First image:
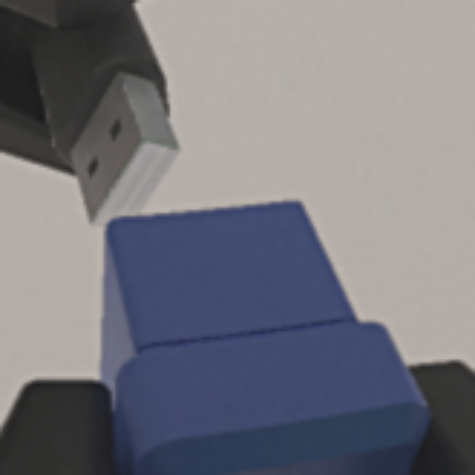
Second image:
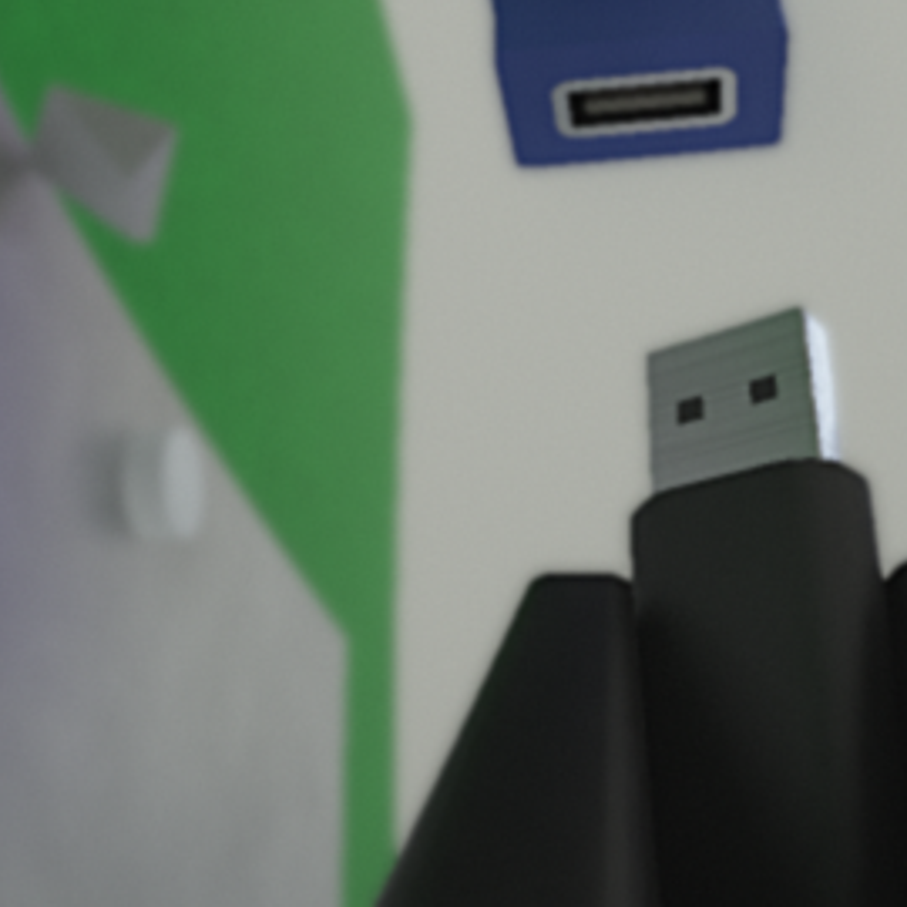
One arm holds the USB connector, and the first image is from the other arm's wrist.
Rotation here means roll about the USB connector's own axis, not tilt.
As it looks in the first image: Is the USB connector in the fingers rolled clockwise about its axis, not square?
yes
